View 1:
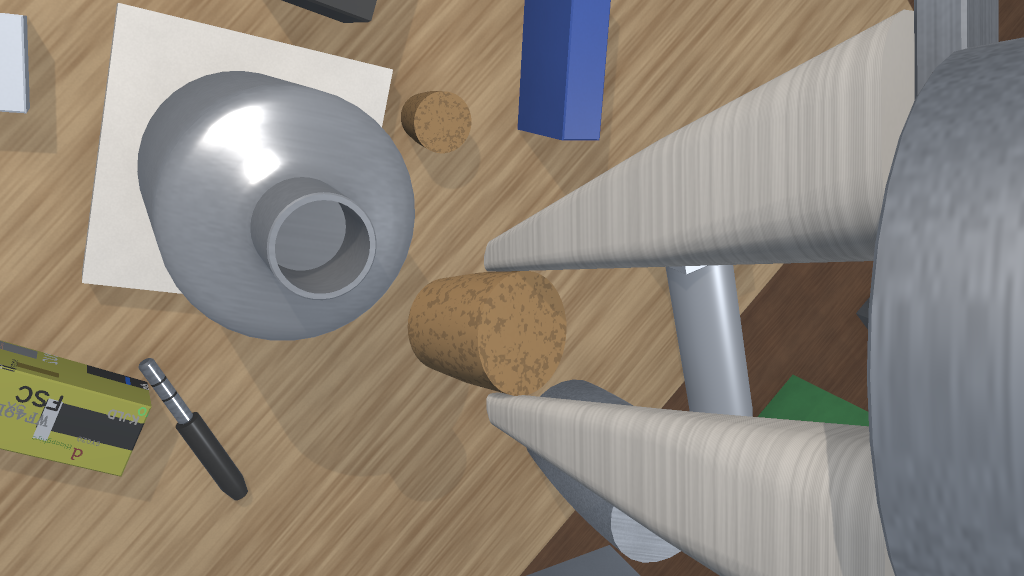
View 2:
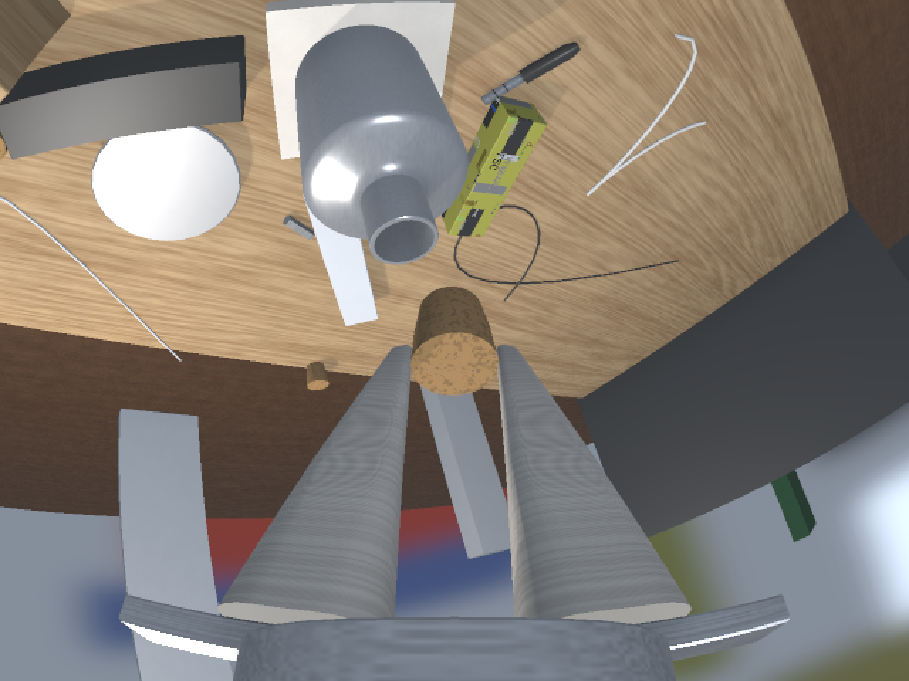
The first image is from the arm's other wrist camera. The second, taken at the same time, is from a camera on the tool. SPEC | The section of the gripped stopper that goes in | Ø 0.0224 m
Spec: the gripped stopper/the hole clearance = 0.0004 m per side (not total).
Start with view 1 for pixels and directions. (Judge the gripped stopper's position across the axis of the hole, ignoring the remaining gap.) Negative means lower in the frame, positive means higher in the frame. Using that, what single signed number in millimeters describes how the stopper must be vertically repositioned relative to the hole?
+8 mm
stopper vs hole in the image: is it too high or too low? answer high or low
low
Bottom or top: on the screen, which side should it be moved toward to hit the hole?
top
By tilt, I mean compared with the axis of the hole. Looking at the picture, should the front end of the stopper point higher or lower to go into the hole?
higher
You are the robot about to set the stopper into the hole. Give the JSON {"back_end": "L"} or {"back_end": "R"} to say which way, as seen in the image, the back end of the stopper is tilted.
{"back_end": "R"}
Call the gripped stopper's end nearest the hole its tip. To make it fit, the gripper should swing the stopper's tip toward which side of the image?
Right
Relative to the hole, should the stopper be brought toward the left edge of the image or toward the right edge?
It should be brought toward the left edge.
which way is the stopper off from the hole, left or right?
right
